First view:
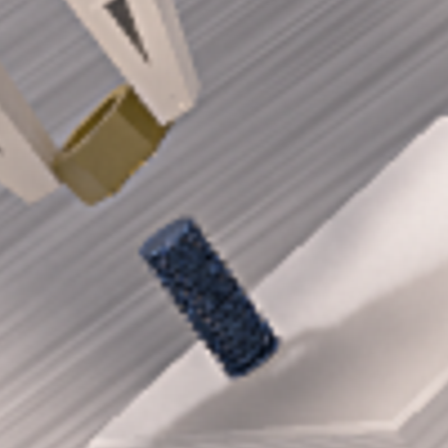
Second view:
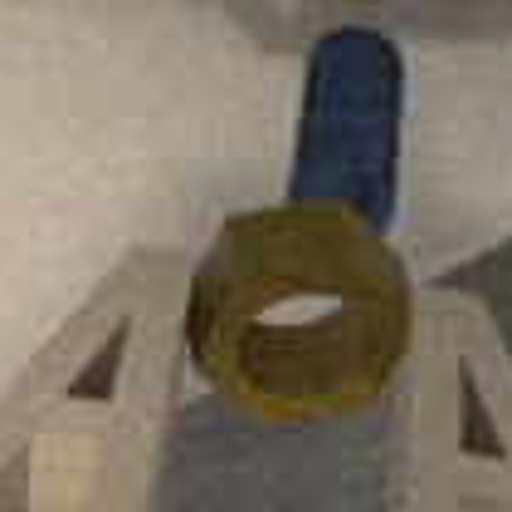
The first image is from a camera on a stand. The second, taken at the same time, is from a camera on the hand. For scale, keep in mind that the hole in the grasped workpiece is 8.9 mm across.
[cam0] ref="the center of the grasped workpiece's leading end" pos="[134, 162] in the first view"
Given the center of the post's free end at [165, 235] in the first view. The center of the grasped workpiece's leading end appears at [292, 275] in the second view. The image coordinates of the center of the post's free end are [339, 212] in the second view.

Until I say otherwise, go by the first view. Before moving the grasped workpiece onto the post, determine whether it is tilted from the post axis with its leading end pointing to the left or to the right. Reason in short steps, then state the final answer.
Leading end at [134, 162]
10 mm back along its center line: [71, 104]
If it were straight, that would be at [85, 94]
The difference has a component of 17.4 px to the left
At about 8.68 px/mm, that's 17.4 / 8.68 = 2.0 mm
Its tail end leans asin(2.0 / 10) = 12° that way, so its leading end points to the right
Answer: right

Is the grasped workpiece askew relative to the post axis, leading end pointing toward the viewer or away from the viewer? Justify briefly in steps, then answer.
If it were straight, the grasped workpiece would be seen about 76° from end-on
It's seen about 81° from end-on
Its tail end leans 81 - 76 = 5° away from the viewer, so its leading end points toward the viewer
Answer: toward

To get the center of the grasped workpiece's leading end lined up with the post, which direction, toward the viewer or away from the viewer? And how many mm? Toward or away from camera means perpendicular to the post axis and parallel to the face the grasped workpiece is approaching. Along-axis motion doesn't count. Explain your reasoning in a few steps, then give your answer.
The first view: leading end at [134, 162], post at [165, 235]
The second view: leading end at [292, 275], post at [339, 212]
Let g be the gap along the axis, d the offset away from the first view's camera, and s the offset to the right in the first view
s ≈ 2.0 mm
In the first view it looks 8.9 mm out along the axis: 0.97 g + 0.25 d = 8.9
In the second view it looks 4.5 mm out along the axis: 0.62 g + 0.76 d + 0.21 s = 4.5
Solving: g = 9.9 mm, d = -2.7 mm
Answer: away, 2.7 mm
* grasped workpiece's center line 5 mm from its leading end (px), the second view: [302, 328]
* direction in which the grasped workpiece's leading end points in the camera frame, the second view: [-0.15, -0.57, 0.81]
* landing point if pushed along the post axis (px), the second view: [305, 185]
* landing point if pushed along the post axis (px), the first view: [182, 230]
